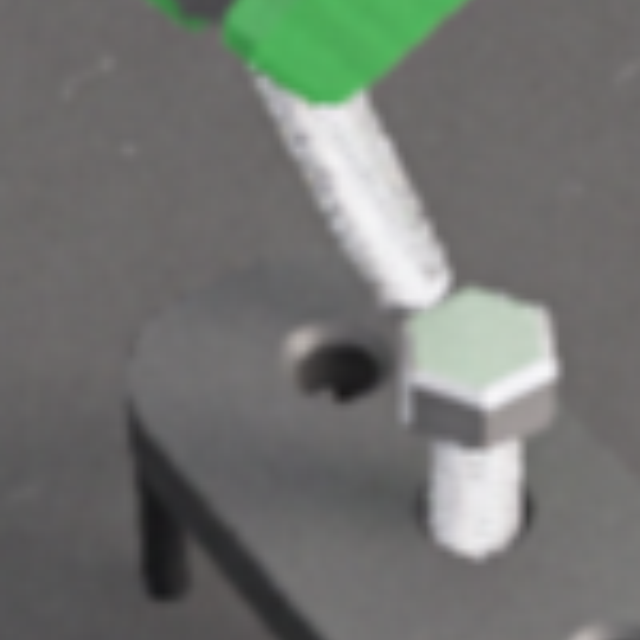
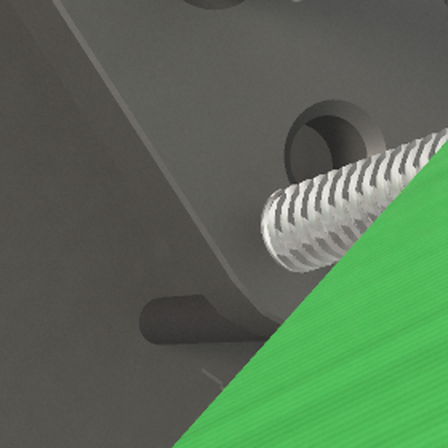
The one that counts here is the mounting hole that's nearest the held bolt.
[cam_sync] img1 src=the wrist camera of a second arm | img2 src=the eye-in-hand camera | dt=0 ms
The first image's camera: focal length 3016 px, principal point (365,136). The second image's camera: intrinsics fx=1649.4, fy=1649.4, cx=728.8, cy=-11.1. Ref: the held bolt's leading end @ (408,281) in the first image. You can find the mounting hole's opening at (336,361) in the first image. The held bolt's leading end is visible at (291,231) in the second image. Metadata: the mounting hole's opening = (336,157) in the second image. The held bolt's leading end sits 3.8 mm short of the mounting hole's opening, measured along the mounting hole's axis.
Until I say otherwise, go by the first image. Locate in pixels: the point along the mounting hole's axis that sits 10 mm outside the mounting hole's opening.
(336,286)
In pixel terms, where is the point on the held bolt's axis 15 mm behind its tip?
(363,192)
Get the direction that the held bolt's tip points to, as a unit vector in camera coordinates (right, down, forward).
[0.29, 0.59, 0.75]
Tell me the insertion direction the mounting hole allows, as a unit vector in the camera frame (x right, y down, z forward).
[0.00, 0.75, 0.66]
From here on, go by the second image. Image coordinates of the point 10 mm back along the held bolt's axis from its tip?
(374,202)
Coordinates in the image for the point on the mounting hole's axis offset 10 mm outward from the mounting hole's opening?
(393,146)
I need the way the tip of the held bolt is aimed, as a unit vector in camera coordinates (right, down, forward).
[-0.84, 0.32, 0.44]
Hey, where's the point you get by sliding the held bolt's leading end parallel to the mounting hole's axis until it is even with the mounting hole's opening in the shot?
(270,234)
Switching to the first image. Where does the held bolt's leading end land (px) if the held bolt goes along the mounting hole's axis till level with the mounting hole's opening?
(408,309)
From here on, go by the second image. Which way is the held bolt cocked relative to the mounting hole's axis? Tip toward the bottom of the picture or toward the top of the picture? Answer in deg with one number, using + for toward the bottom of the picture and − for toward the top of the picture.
+8
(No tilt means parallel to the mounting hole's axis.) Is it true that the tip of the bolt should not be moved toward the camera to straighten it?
Yes
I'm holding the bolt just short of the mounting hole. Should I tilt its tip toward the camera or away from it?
Away from the camera.
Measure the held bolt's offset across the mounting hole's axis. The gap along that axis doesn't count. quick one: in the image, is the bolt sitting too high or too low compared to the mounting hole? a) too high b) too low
b
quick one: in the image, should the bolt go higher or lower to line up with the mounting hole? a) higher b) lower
a
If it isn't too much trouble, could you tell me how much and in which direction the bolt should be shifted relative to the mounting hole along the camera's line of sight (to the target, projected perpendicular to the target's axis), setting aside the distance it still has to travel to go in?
8 mm away from the camera
